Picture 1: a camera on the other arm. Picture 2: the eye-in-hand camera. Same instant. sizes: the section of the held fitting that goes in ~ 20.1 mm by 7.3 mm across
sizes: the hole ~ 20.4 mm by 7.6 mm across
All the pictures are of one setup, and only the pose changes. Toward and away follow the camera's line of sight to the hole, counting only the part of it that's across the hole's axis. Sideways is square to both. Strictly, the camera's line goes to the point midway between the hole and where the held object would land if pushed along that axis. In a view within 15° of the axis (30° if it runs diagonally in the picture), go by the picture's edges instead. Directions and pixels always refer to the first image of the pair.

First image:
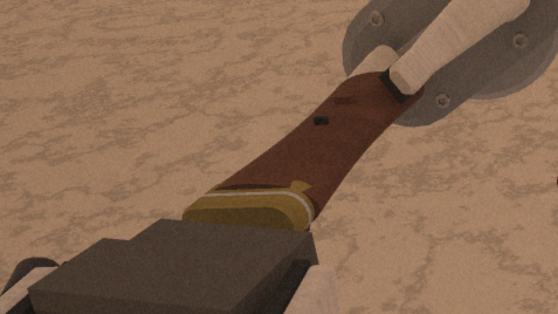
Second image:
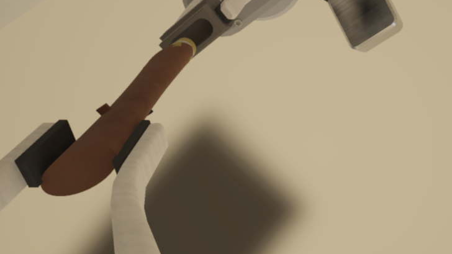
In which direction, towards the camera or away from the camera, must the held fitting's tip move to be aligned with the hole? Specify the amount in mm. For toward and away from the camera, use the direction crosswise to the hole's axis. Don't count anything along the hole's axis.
towards, 5 mm
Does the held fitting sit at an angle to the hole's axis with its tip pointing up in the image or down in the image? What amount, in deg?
down, 3 degrees
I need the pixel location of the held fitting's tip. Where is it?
(237, 227)
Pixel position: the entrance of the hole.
(246, 257)

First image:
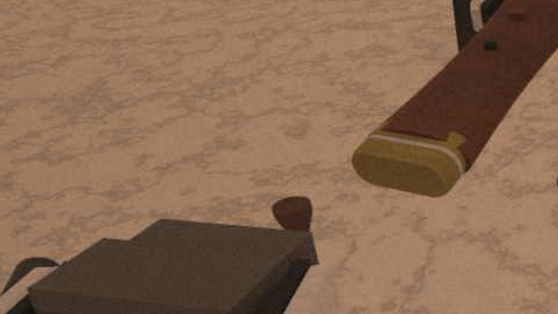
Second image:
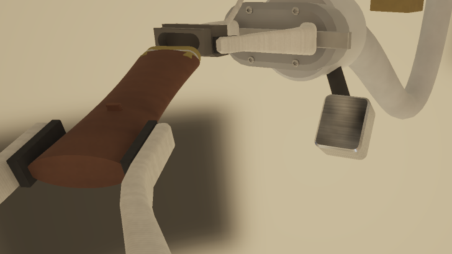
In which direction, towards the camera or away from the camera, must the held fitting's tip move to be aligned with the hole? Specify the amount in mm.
away, 12 mm
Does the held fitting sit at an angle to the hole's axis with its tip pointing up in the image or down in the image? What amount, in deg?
down, 2 degrees
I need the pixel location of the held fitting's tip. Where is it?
(397, 175)
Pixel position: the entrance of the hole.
(246, 257)

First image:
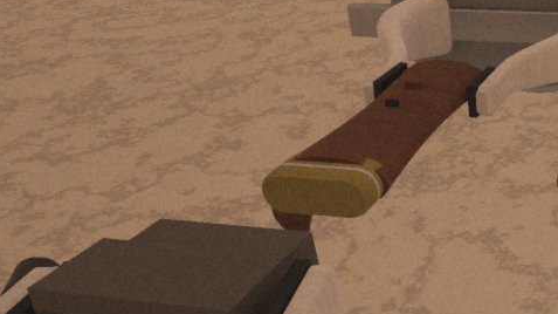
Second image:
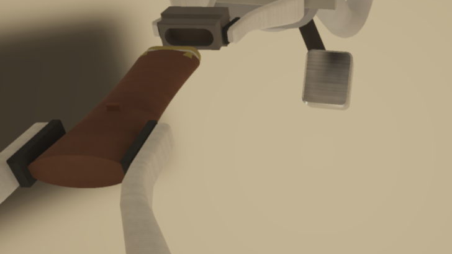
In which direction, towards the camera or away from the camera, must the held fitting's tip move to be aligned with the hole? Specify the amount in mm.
0 mm
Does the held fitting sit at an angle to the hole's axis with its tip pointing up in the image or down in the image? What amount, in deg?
0 degrees
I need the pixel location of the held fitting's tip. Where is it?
(313, 197)
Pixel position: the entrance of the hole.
(246, 257)
